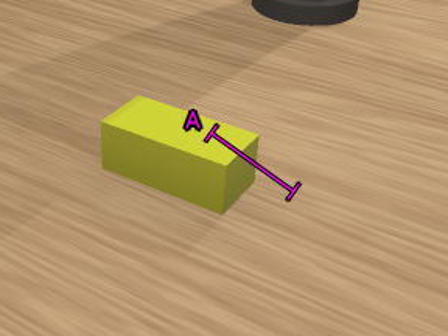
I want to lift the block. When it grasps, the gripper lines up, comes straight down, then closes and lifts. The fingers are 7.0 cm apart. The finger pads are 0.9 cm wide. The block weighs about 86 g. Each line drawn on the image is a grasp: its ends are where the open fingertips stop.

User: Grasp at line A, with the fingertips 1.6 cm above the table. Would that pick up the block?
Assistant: No.
